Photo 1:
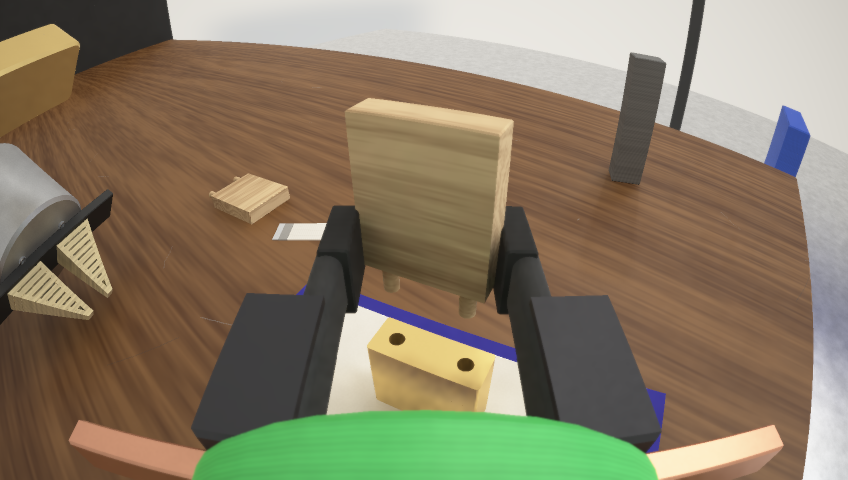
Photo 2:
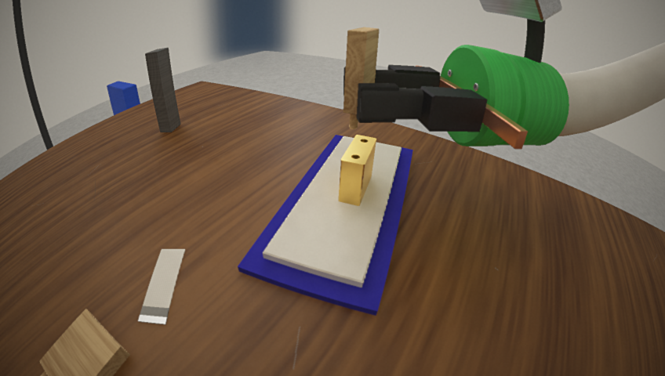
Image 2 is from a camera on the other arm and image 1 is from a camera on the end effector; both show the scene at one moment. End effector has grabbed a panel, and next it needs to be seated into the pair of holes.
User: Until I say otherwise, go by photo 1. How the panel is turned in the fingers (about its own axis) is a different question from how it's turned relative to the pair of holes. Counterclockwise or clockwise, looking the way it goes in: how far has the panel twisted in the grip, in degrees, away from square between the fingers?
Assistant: clockwise, 26 degrees

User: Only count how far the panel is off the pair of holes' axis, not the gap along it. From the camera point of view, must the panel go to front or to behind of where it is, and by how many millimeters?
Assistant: To front, 3.2 mm
